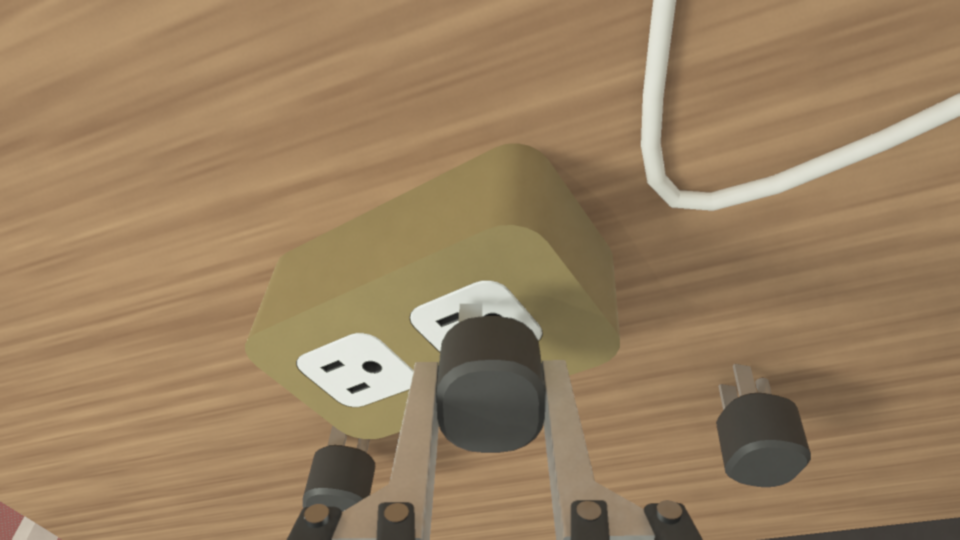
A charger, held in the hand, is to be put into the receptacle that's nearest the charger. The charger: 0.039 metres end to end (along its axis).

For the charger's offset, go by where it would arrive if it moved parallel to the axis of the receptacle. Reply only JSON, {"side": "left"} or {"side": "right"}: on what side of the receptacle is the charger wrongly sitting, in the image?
{"side": "right"}
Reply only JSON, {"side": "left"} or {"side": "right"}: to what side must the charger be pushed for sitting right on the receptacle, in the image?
{"side": "left"}
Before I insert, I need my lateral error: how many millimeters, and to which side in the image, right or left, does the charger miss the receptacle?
3.8 mm, right
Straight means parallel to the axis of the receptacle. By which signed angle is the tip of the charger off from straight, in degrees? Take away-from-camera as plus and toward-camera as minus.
+15°
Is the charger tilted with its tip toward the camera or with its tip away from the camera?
It's tilted 15° with its tip away from the camera.
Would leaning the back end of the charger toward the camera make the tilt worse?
Yes
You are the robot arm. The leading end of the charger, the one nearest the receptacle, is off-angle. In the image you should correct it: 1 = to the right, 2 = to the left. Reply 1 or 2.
1
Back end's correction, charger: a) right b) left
b
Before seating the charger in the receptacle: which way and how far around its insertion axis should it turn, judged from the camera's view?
counterclockwise 32°
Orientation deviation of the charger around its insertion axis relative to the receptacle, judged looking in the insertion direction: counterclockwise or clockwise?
clockwise
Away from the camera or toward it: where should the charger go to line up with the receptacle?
Away from it
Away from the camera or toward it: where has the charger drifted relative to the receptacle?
Toward it
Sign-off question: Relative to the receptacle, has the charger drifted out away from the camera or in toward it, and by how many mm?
In toward the camera, 6.0 mm
